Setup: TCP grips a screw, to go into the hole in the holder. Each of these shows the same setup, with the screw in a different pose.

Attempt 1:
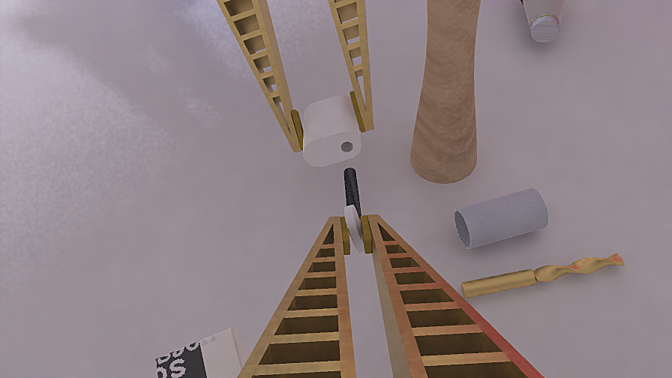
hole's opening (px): (347, 147)
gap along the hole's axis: 1.86 cm

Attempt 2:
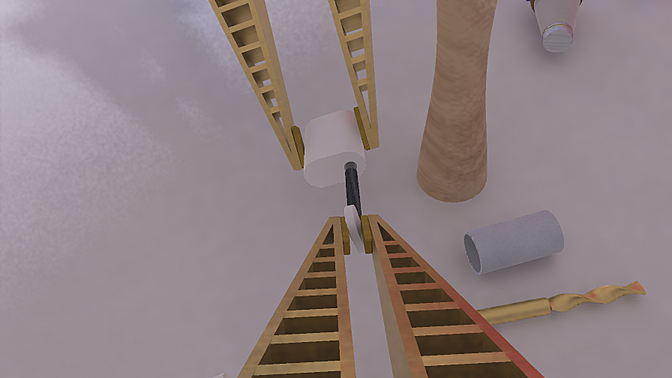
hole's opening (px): (350, 167)
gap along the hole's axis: 0.36 cm

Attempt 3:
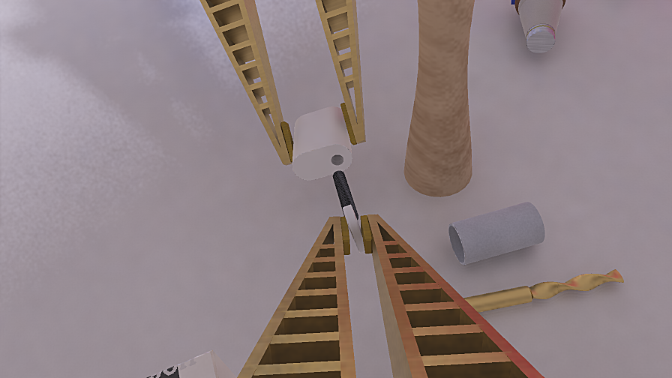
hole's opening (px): (337, 160)
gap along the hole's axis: 1.12 cm

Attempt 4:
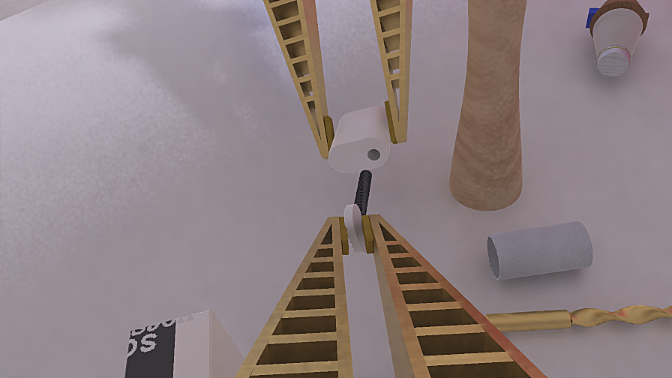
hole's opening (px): (373, 154)
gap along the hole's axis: 1.03 cm

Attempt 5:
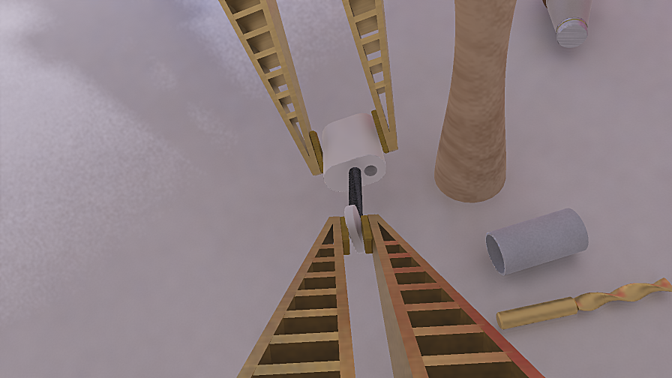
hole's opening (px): (370, 170)
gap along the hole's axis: 0.16 cm

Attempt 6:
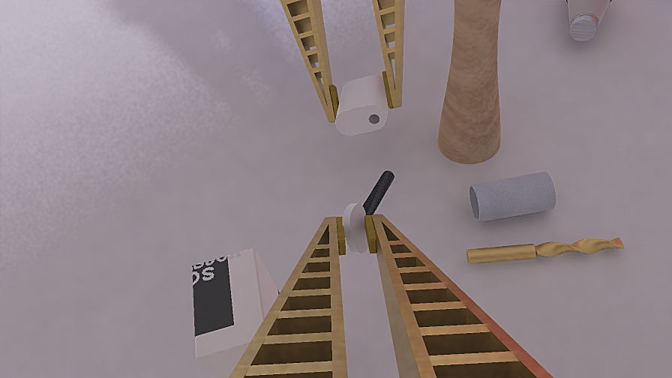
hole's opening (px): (374, 119)
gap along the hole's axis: 5.14 cm

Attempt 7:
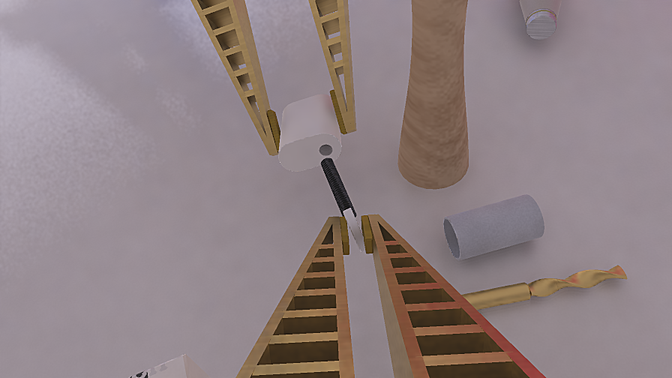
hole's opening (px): (325, 150)
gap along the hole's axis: 0.64 cm

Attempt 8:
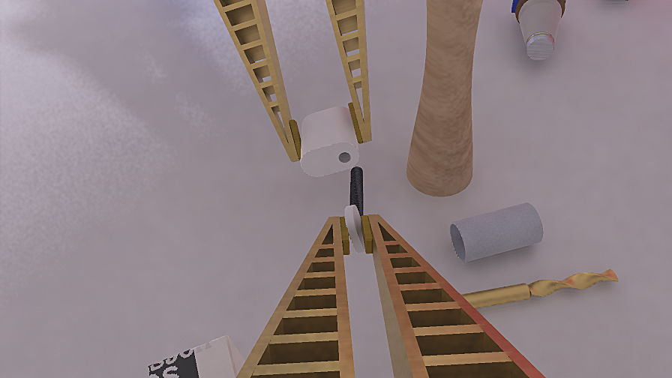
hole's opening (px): (344, 157)
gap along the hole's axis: 1.68 cm
